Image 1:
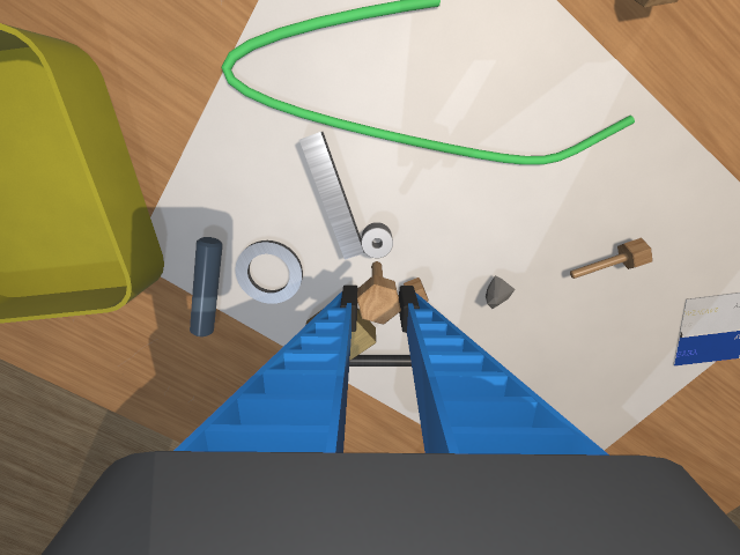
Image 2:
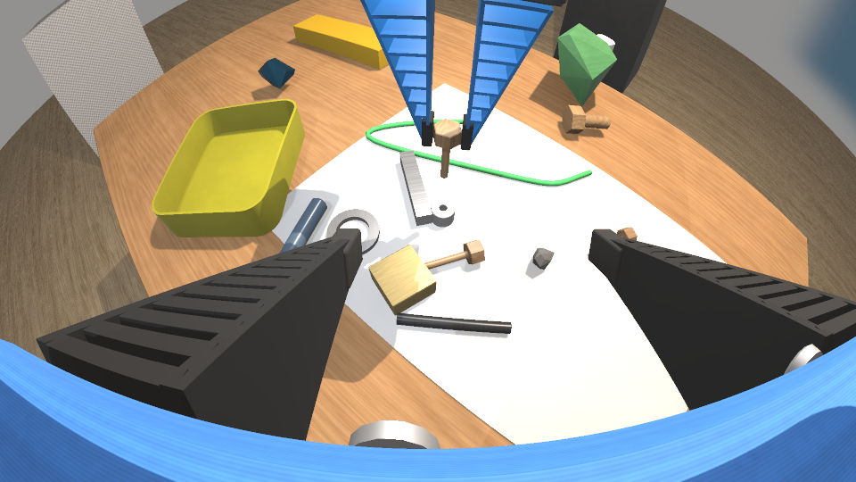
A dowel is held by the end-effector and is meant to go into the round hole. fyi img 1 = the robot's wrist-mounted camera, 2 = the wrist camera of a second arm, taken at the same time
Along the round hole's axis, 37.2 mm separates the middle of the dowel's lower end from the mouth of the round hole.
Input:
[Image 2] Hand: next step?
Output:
Shift the dowel 1.1 mm right. Then push it straight in.
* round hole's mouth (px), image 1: (377, 243)
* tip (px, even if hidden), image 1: (376, 265)
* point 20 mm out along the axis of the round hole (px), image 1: (378, 254)
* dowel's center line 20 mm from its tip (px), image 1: (377, 281)
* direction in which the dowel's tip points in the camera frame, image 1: [0.00, -0.38, 0.92]
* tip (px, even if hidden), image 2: (444, 176)
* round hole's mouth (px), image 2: (443, 207)
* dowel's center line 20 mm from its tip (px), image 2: (445, 155)
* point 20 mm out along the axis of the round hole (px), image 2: (444, 191)
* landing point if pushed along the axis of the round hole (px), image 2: (441, 207)
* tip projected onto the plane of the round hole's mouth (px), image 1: (375, 243)
